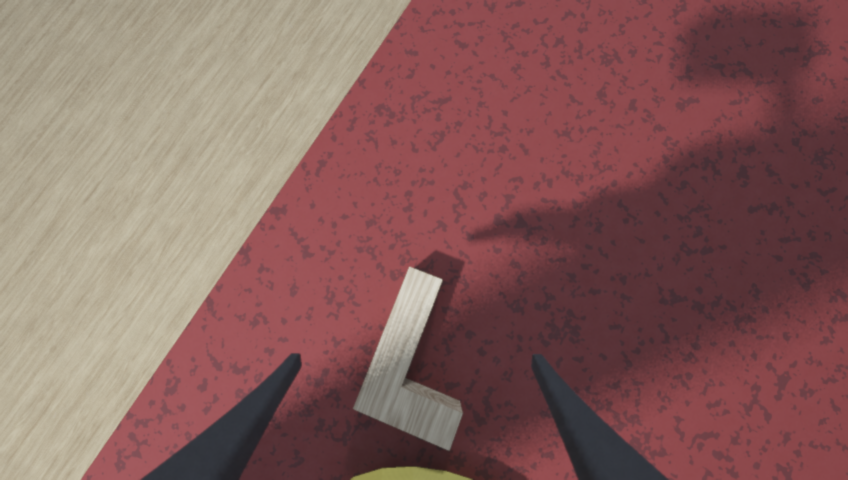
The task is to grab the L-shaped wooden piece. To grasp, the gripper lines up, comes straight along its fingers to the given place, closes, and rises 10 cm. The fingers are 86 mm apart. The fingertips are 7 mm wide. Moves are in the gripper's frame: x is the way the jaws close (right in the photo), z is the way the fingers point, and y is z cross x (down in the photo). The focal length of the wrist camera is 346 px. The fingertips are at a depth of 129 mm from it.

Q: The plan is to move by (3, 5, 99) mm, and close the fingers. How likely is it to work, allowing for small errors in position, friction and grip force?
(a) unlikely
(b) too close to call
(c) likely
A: b

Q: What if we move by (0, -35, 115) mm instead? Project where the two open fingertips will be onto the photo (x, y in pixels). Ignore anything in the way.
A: (358, 208) and (488, 207)
